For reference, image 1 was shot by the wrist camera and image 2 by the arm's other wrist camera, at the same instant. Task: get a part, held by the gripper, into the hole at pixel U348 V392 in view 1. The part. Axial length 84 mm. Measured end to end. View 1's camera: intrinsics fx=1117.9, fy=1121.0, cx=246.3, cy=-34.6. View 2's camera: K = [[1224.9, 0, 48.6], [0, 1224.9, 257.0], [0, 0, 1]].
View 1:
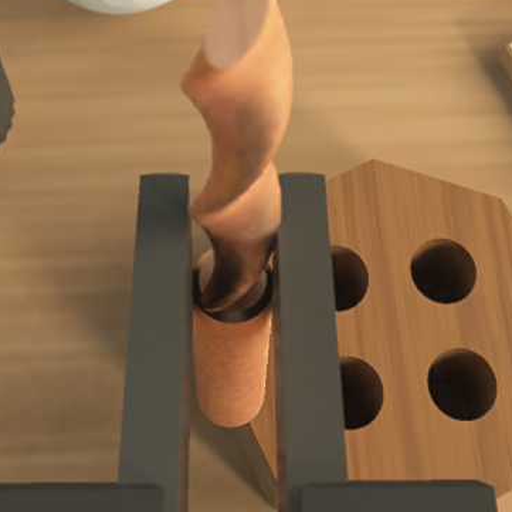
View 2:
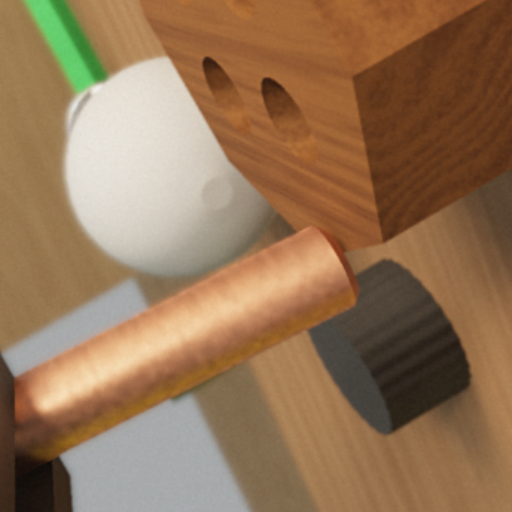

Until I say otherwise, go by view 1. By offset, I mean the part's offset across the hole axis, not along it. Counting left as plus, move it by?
-15.5 mm
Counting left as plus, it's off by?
15.5 mm
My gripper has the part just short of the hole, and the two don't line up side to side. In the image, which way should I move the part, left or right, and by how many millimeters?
Right, 15.5 mm
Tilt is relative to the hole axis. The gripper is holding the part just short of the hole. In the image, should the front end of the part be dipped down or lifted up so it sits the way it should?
up
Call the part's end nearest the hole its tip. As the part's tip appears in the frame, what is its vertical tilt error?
Tip tilted down
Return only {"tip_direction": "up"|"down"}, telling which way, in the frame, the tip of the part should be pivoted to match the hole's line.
{"tip_direction": "up"}
